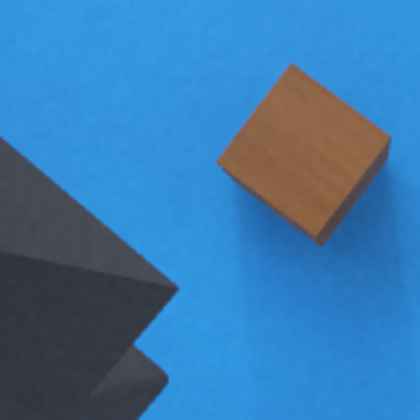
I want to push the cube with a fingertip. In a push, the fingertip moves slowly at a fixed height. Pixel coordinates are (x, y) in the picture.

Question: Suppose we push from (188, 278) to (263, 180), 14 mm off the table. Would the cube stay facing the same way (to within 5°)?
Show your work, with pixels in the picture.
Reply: In the picture, it goes mostly up.
The center of mass is at (307, 160).
The push's line passes left of the center of mass.
Pushing up, left of the center of mass, turns it clockwise.
Answer: No
